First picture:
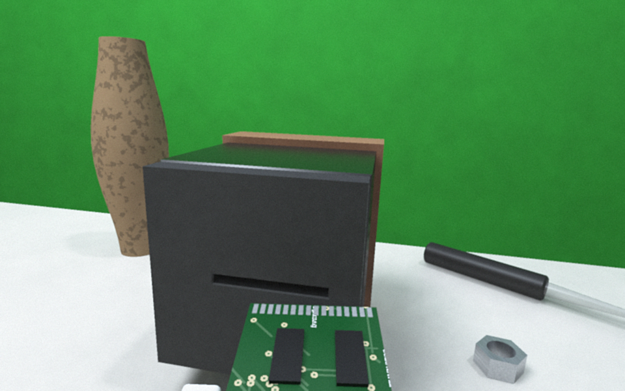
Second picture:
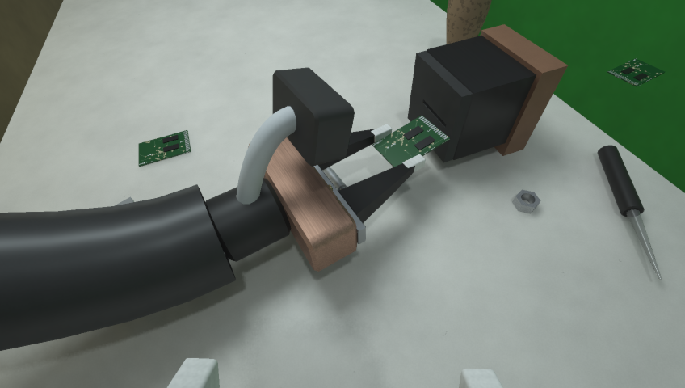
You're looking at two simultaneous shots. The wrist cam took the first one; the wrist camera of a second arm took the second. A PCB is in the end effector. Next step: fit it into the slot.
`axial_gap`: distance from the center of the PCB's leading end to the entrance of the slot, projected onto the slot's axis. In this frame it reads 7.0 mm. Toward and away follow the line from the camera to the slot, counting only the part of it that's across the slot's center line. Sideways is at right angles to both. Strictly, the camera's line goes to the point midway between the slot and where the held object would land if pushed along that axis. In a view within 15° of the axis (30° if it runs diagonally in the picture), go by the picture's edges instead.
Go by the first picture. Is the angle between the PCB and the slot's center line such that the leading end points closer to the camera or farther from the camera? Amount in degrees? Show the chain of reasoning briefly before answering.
Leading end at (313, 307)
20 mm back along its center line: (310, 368)
If it were straight, that would be at (296, 355)
The difference has a component of 6.9 px farther from the camera
At about 3.82 px/mm, that's 6.9 / 3.82 = 1.8 mm
Its back end leans asin(1.8 / 20) = 5° that way, so its leading end points closer to the camera
Final answer: 5 degrees closer
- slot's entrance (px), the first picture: (269, 285)
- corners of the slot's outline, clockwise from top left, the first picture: (212, 274), (328, 288), (328, 298), (213, 283)
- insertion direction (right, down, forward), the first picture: [0.19, -0.24, 0.95]
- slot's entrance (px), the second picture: (433, 113)
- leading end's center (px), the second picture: (435, 126)
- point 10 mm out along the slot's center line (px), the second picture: (423, 116)
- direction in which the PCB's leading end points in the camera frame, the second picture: [0.85, -0.51, 0.15]
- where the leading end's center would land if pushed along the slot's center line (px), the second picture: (443, 124)
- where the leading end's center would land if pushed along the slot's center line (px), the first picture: (317, 294)
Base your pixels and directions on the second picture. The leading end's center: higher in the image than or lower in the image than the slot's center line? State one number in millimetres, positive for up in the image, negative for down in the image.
-10.8
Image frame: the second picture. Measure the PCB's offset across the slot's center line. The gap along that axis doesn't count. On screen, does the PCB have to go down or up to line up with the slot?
Up
